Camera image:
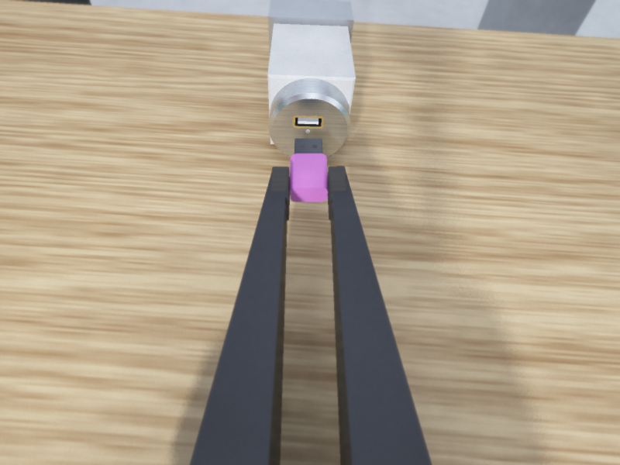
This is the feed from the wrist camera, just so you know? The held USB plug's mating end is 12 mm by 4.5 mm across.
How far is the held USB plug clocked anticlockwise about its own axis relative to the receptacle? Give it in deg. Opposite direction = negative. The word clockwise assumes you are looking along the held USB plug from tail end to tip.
3.0
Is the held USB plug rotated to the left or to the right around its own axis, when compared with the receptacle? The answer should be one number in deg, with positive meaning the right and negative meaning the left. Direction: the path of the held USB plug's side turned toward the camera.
-3.0
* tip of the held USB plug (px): (308, 142)
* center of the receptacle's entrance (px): (308, 122)
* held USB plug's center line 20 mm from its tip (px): (308, 173)
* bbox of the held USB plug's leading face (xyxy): [294, 137, 322, 146]
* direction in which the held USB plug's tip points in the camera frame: [0.01, -0.79, 0.62]
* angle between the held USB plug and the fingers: 0.0°
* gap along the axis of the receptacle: 15 mm
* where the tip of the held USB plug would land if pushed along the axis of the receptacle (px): (308, 120)
